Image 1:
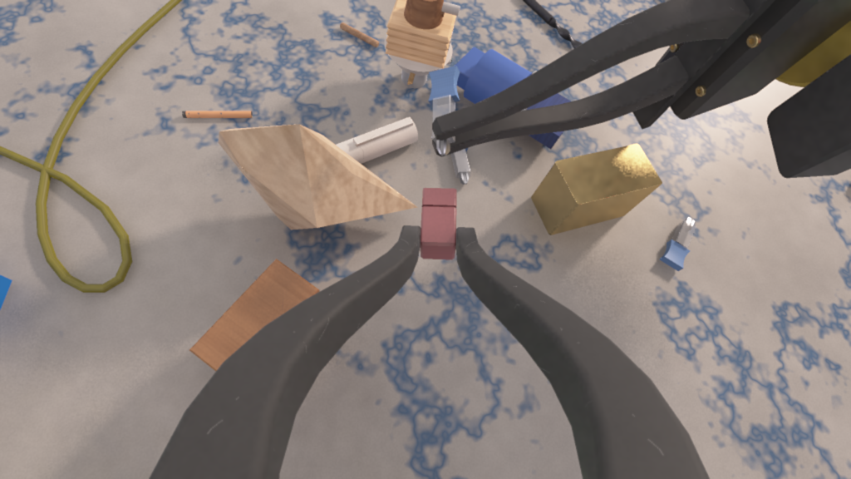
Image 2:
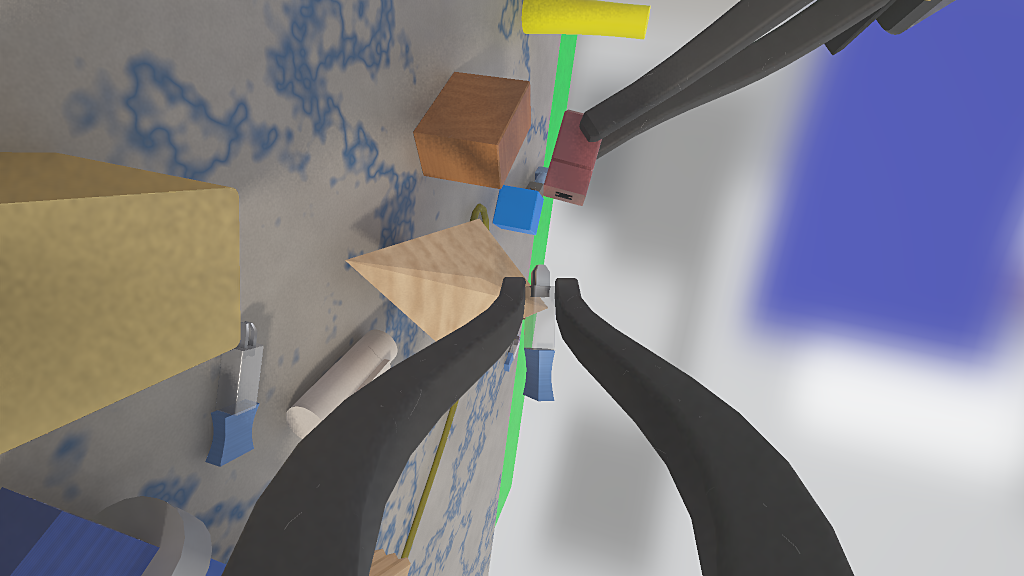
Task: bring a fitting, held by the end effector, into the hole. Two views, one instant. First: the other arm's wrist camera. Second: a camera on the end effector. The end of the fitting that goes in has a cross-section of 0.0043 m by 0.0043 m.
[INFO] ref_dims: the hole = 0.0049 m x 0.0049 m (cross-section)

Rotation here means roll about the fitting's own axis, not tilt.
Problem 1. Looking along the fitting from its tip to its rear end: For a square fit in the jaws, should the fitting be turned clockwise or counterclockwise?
clockwise

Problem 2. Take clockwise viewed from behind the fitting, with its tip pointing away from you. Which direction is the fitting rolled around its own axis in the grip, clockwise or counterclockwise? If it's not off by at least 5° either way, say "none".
clockwise

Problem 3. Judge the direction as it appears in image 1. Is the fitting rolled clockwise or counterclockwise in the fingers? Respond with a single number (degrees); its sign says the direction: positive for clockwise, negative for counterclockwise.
-21.9

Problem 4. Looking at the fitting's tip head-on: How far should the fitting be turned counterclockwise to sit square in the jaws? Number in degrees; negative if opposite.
-21.9
